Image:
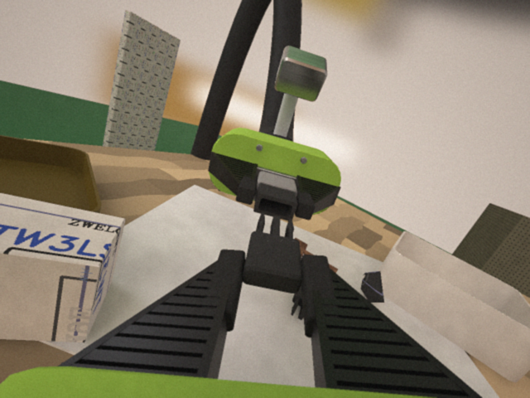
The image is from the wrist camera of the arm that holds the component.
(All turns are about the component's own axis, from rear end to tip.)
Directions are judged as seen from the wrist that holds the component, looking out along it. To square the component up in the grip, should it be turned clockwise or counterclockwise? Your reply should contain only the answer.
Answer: Counterclockwise
